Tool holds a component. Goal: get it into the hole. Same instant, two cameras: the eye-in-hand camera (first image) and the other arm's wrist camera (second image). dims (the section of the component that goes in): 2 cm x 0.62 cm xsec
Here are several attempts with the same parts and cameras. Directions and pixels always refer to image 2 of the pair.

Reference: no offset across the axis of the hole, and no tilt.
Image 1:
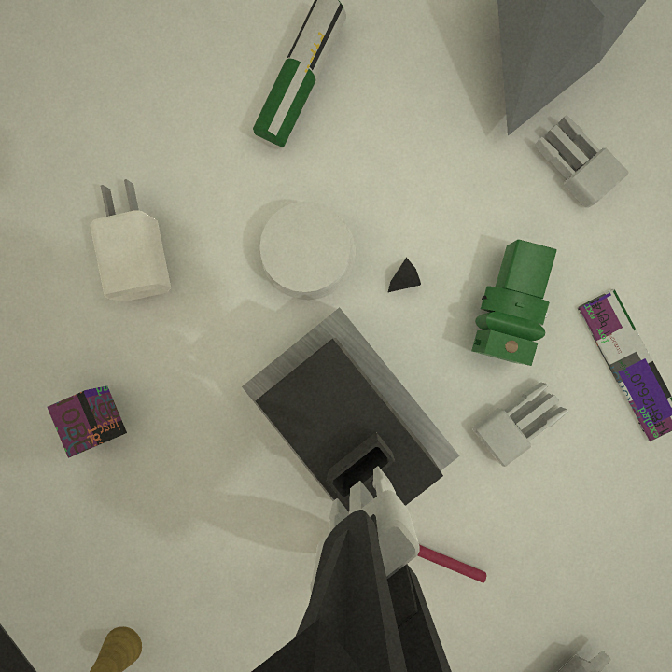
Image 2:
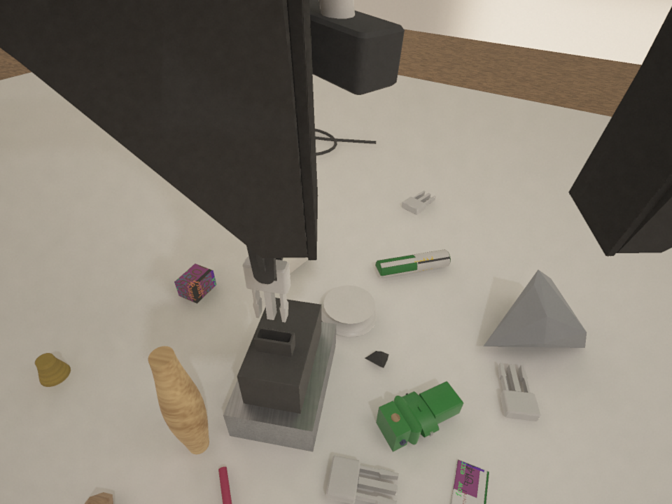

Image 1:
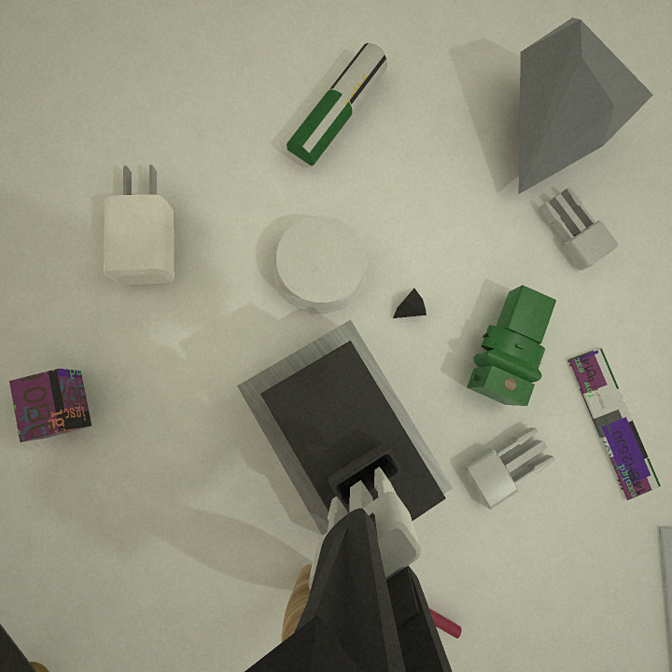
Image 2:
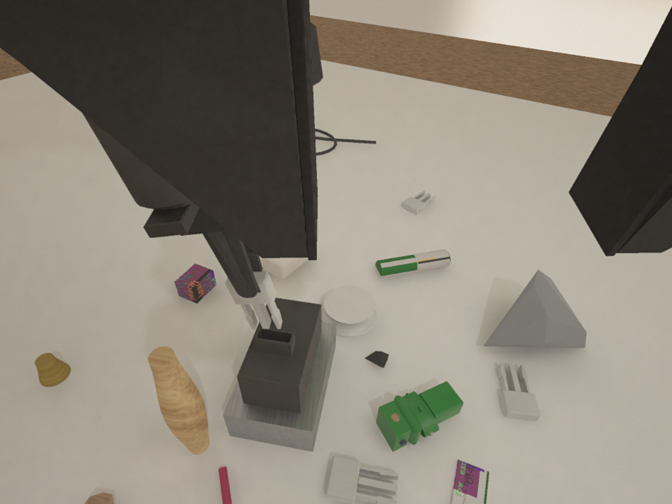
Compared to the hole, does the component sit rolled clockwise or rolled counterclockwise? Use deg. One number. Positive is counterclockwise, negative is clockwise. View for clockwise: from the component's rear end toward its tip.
4
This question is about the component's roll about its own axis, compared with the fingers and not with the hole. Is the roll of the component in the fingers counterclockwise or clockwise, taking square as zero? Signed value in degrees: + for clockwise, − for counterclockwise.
4
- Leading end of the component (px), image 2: (267, 325)
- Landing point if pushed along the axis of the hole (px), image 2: (268, 334)
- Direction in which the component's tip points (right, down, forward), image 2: [0.16, 0.73, 0.66]

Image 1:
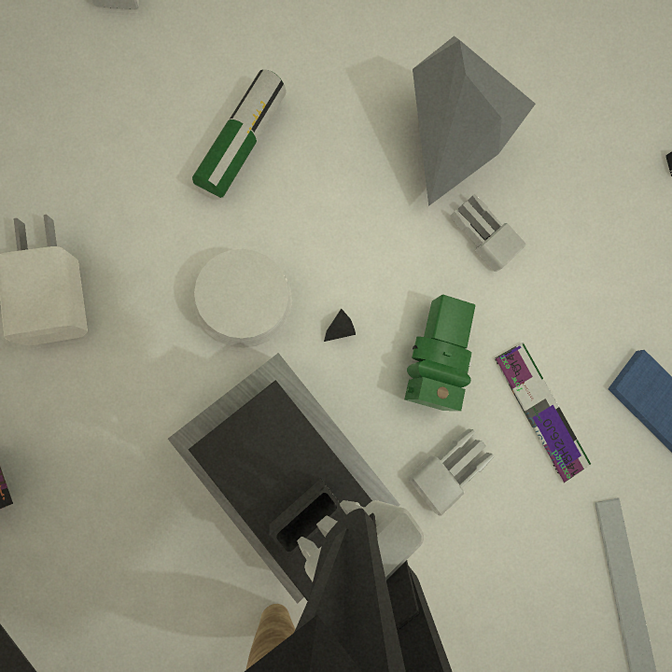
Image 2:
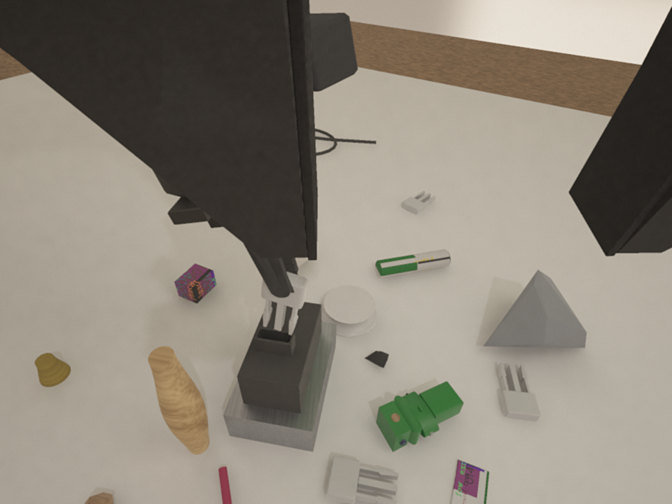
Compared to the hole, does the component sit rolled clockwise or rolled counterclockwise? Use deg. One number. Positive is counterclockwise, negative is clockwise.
-4
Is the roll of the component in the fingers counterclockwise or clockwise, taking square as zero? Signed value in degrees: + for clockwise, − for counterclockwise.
4
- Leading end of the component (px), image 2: (279, 326)
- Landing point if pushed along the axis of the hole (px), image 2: (280, 339)
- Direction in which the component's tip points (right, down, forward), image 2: [-0.18, 0.75, 0.64]

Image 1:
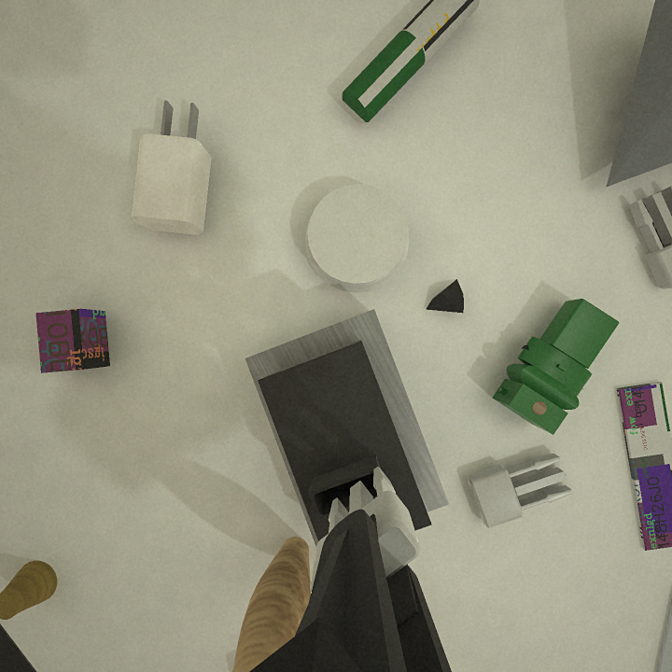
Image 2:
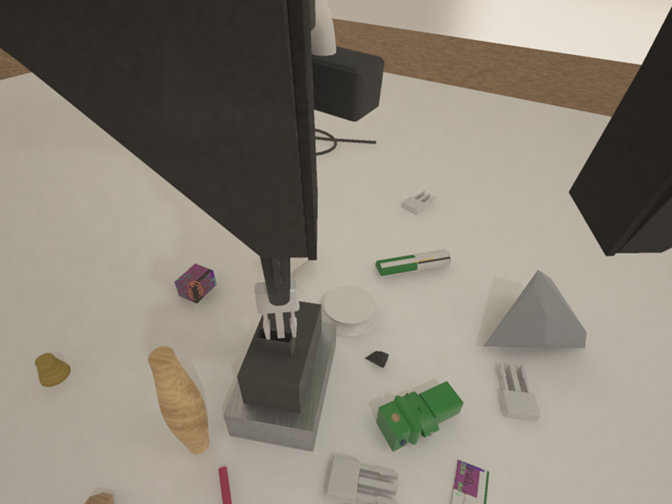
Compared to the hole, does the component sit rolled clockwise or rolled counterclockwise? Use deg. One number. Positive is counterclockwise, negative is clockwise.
17
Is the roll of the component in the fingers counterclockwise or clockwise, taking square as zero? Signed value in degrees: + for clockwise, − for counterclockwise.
1
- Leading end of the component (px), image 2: (281, 334)
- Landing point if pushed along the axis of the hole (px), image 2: (281, 336)
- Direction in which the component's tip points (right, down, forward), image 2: [-0.02, 0.76, 0.65]

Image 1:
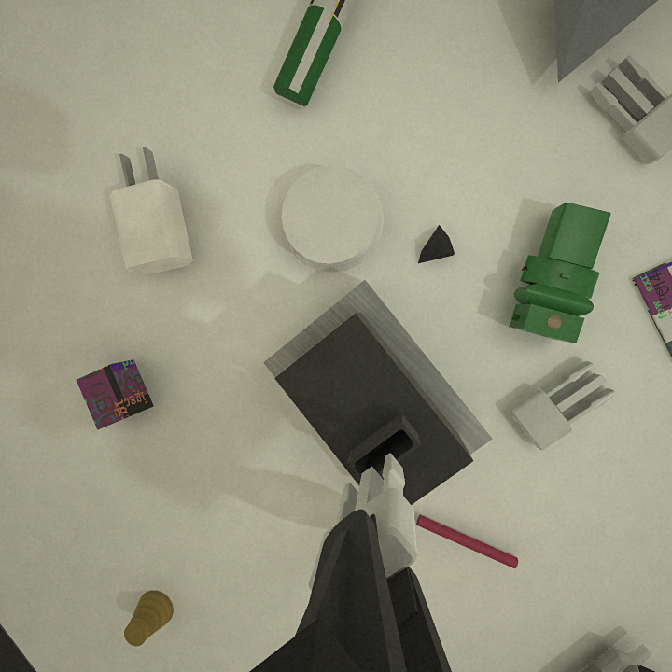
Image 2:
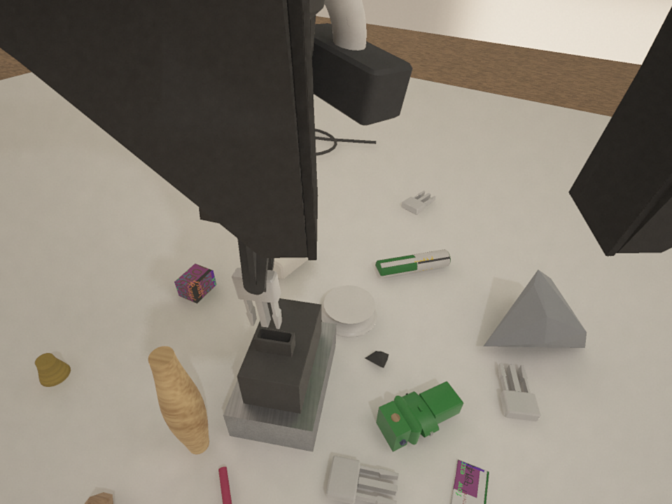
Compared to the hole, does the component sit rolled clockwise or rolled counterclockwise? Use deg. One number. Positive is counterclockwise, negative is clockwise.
0
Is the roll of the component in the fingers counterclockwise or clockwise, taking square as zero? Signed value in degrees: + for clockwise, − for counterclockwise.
0
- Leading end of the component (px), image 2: (266, 323)
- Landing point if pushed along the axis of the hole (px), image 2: (268, 335)
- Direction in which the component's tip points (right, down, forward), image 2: [0.04, 0.74, 0.67]
